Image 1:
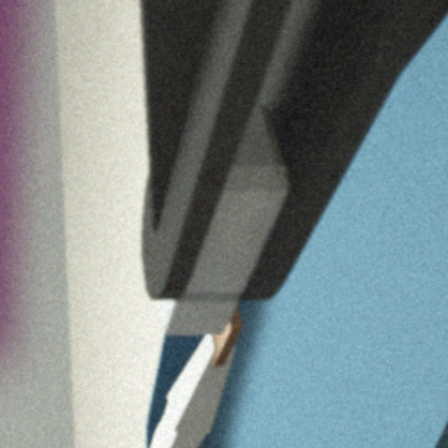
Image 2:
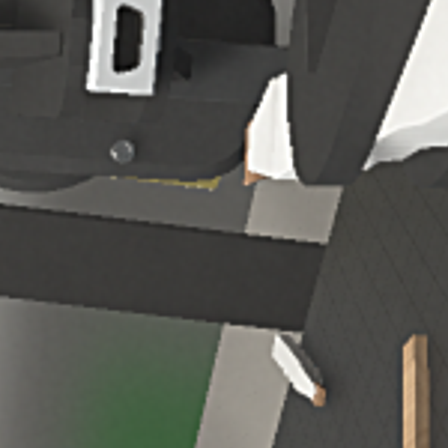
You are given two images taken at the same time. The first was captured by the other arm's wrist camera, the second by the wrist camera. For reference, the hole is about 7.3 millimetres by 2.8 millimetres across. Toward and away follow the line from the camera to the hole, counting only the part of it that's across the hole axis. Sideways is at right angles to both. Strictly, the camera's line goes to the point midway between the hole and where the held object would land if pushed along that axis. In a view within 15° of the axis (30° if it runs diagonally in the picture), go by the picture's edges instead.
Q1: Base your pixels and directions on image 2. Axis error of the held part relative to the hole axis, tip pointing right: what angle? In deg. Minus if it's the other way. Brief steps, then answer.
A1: Tip at (254, 154)
50 mm back along its center line: (394, 83)
If it were straight, that would be at (434, 196)
The difference has a component of 46.6 px left
At about 14.17 px/mm, that's 46.6 / 14.17 = 3.3 mm
Its back end leans asin(3.3 / 50) = 4° that way, so its tip points right
So: 4
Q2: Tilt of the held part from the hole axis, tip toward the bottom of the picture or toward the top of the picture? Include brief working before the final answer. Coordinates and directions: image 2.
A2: Tip at (254, 154)
50 mm back along its center line: (394, 83)
If it were straight, that would be at (434, 196)
The difference has a component of 112.7 px toward the top of the picture
At about 14.94 px/mm, that's 112.7 / 14.94 = 7.5 mm
Its back end leans asin(7.5 / 50) = 9° that way, so its tip points toward the bottom of the picture
So: Down
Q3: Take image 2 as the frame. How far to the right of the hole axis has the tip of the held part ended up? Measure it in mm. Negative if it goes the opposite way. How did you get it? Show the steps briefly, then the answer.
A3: Tip at (254, 154), hole at (128, 39)
Gap along the axis ≈ 16.4 mm
Pushed straight in, it lands at (221, 146)
Its miss has a component of 96.7 px right
Scale that way ≈ 8.23 px/mm
Offset = 96.7 / 8.23 = 11.7 mm
So: 11.7
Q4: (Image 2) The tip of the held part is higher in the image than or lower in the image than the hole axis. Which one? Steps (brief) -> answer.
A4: Tip at (254, 154), hole at (128, 39)
Gap along the axis ≈ 16.4 mm
Pushed straight in, it lands at (221, 146)
Its miss has a component of 106.9 px toward the bottom of the picture
Scale that way ≈ 8.64 px/mm
Offset = 106.9 / 8.64 = 12.4 mm
So: Lower
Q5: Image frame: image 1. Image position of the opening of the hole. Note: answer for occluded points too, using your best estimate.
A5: (187, 299)
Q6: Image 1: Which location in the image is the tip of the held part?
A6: (233, 314)
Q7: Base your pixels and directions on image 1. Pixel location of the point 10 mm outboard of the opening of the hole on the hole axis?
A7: (170, 347)
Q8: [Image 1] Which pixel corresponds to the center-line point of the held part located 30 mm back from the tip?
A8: (178, 435)
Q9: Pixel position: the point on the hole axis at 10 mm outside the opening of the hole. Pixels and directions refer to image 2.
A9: (142, 36)
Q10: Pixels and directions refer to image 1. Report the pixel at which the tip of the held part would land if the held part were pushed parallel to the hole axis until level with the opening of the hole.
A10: (270, 234)
